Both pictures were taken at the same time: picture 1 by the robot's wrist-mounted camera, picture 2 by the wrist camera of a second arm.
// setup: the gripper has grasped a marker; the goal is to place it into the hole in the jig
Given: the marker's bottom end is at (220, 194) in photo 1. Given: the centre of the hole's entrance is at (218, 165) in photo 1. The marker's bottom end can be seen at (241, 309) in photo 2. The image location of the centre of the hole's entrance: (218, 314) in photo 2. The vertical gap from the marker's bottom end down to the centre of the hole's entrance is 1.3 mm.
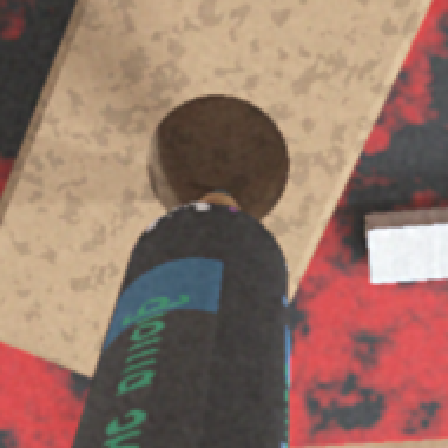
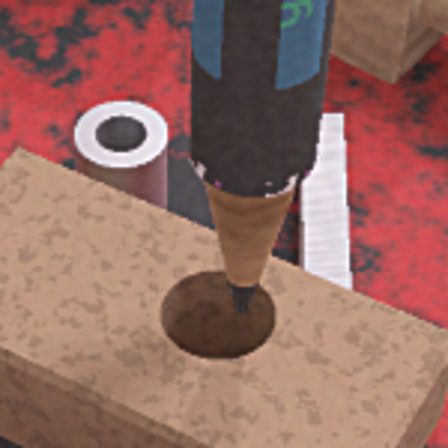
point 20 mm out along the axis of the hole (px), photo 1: (211, 207)
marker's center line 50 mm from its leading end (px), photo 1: (200, 328)
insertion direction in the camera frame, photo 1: [0.00, -0.35, 0.94]
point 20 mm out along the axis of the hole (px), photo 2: (222, 229)
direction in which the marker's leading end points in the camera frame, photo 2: [0.01, 0.53, 0.85]
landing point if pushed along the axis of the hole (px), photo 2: (241, 315)
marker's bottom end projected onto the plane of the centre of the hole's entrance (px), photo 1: (220, 191)
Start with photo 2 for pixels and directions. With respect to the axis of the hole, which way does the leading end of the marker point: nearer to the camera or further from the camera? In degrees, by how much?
0°
